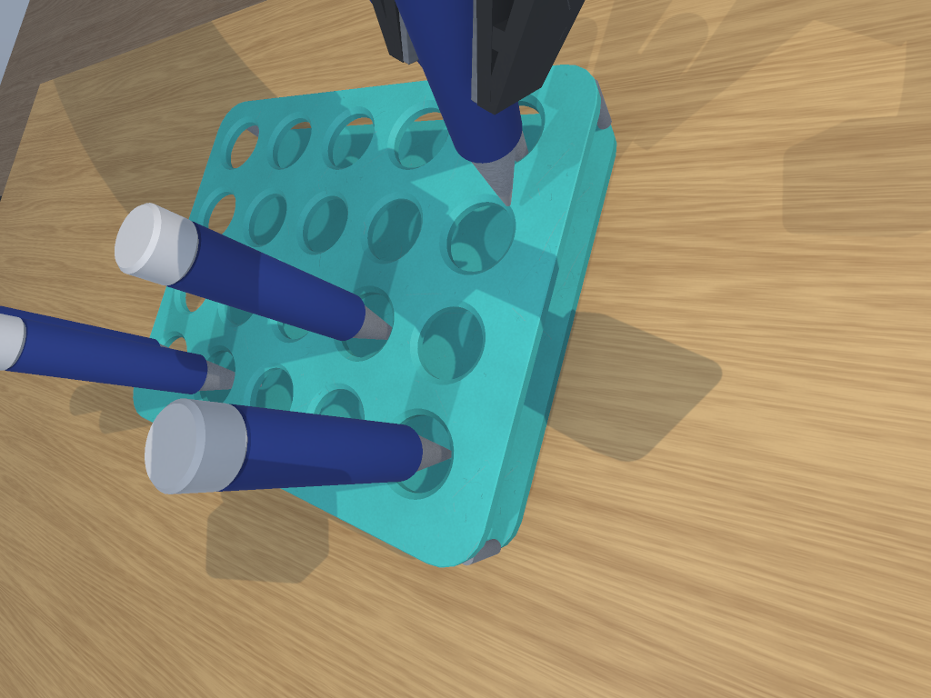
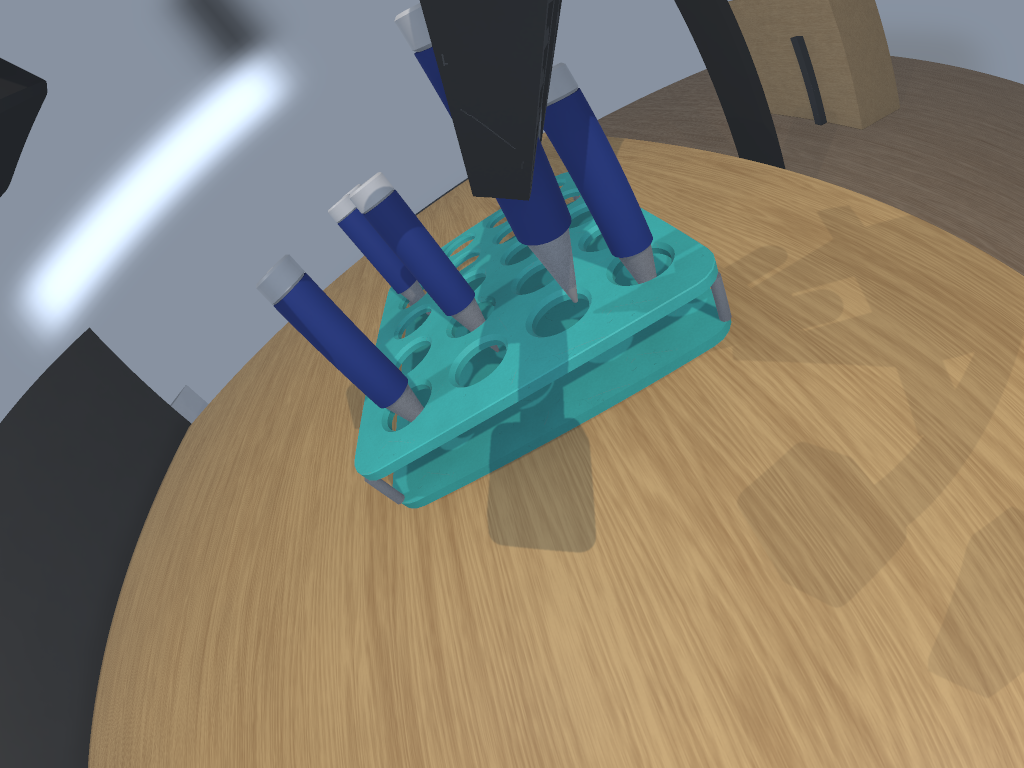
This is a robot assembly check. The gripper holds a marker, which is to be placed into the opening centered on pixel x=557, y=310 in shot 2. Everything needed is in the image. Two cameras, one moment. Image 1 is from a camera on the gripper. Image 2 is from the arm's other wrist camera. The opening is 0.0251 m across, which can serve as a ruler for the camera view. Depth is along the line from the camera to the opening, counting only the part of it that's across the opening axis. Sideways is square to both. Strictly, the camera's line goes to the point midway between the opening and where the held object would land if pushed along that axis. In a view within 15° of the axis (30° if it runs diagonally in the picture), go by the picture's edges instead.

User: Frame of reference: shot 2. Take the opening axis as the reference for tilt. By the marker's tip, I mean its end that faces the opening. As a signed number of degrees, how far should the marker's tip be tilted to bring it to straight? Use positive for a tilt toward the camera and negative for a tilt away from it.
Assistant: +14°

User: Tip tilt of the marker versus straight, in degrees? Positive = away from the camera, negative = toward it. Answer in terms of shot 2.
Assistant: +14°
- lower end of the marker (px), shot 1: [508, 203]
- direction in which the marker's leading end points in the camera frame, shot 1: [0.24, 0.24, 0.94]
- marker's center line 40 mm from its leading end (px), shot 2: [535, 209]
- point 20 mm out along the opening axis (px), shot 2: [532, 271]
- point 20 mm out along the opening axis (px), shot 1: [445, 207]

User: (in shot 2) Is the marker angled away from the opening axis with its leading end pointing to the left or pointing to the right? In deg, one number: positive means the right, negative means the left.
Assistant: -5

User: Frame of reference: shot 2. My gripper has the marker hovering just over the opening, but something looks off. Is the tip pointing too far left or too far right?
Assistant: Too far left.
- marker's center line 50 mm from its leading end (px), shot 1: [472, 81]

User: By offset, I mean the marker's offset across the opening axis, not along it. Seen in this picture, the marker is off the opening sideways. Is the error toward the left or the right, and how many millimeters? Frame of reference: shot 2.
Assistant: Toward the right, 7.5 mm

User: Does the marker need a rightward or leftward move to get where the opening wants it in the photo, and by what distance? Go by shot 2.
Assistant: Leftward, 7.5 mm
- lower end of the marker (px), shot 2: [575, 300]
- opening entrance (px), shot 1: [476, 234]
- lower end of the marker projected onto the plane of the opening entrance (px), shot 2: [585, 317]
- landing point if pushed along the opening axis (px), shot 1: [517, 215]

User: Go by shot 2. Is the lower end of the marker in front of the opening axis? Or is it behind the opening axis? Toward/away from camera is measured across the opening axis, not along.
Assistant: in front

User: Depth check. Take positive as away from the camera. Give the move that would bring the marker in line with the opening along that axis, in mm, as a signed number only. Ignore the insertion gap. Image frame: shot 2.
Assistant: +13.6

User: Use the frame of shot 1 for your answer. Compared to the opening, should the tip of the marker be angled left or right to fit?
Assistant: Right.
